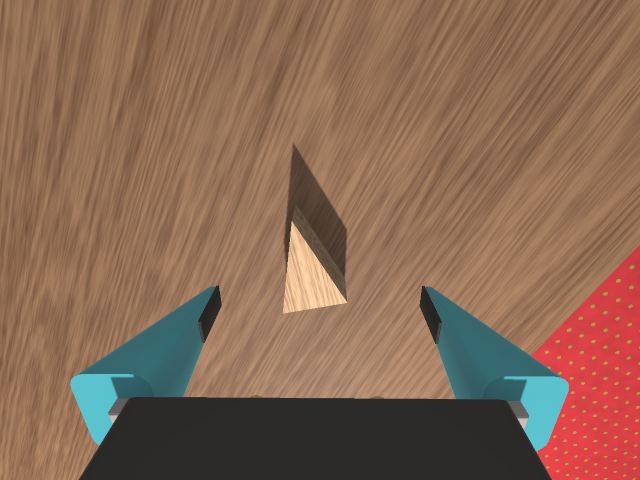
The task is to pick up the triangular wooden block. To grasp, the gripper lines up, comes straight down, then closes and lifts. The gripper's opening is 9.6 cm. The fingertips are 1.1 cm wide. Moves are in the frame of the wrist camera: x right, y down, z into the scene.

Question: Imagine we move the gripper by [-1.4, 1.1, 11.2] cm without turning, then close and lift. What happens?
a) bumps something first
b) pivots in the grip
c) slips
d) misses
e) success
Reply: e

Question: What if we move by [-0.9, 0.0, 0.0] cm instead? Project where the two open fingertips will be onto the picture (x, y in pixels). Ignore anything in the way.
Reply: [201, 295] and [401, 295]

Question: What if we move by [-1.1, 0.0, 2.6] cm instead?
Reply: [215, 287] and [387, 288]
